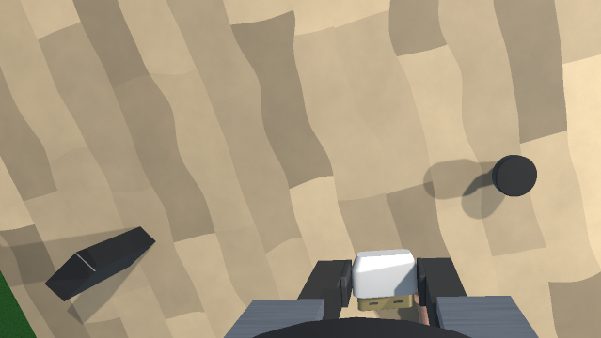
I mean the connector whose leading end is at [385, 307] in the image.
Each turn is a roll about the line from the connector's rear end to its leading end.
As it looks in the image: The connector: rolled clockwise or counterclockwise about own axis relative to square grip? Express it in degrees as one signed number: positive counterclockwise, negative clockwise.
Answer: 8
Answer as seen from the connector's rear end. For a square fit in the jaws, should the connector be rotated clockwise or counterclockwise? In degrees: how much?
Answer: 8 degrees clockwise
